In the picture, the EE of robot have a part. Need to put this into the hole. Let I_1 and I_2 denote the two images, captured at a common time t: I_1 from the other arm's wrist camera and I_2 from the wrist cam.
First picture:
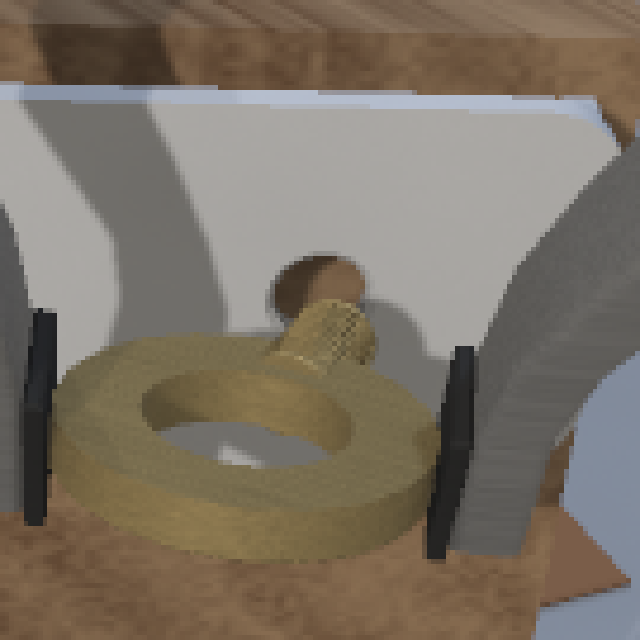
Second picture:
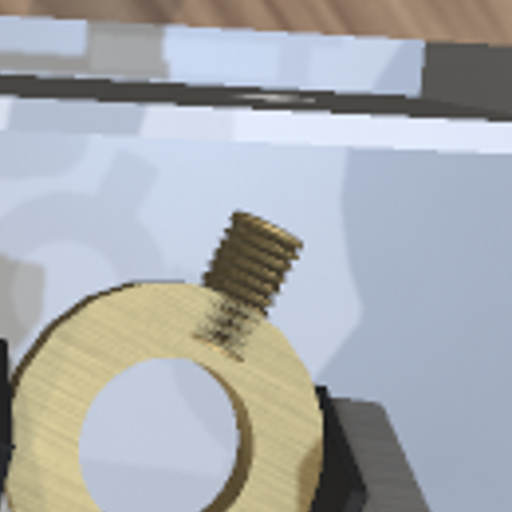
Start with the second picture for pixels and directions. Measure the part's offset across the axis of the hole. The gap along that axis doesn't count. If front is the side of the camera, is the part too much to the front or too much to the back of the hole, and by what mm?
Too much to the front, 2.2 mm.

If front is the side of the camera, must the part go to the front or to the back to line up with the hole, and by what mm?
To the back, 2.2 mm.

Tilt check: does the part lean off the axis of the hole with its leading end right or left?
Right

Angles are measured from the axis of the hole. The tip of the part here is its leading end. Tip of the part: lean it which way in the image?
Left

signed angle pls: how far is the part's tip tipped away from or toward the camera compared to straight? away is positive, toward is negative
+18°

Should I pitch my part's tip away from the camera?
No.

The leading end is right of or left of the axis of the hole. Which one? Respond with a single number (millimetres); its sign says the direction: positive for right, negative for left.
0.7

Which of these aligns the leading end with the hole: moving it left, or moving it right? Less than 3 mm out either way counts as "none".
none
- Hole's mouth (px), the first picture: (321,301)
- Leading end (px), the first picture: (335,340)
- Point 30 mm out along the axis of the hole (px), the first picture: (358,499)
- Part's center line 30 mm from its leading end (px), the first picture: (215,474)
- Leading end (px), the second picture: (268,228)
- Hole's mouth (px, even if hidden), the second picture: (270,125)
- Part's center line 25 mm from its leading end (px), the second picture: (153,457)
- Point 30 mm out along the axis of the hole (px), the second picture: (245,419)
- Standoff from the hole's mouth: 9.9 mm
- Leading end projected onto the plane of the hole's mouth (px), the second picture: (277,127)
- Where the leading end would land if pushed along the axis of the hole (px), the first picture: (323,279)
